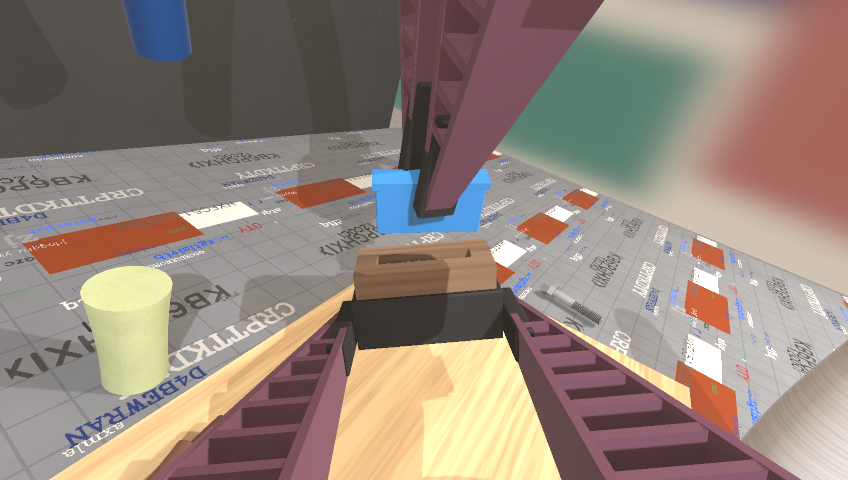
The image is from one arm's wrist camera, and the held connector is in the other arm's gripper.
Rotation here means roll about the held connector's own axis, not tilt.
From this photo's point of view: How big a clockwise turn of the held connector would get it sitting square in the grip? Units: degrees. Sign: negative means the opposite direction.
-13

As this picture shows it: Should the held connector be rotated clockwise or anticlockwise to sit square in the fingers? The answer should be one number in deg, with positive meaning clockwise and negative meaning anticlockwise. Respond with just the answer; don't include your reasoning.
-13
